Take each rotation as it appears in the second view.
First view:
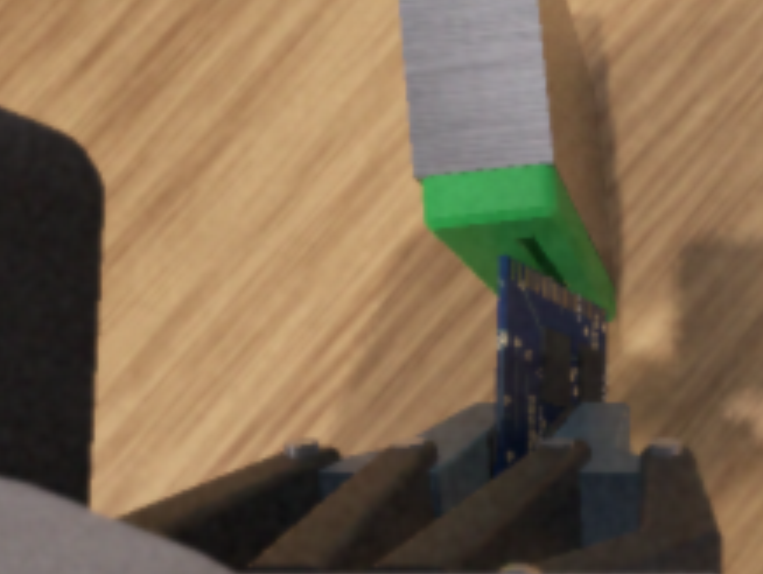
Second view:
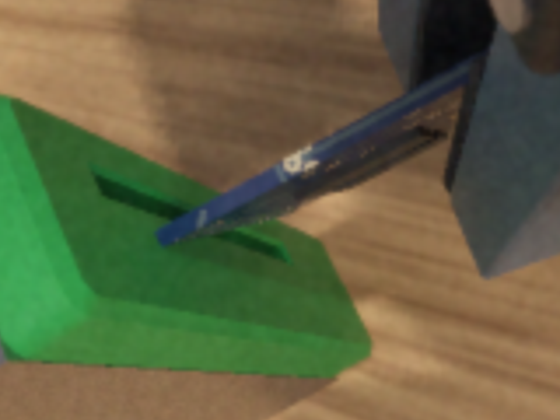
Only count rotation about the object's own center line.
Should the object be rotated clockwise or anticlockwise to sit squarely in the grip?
Clockwise
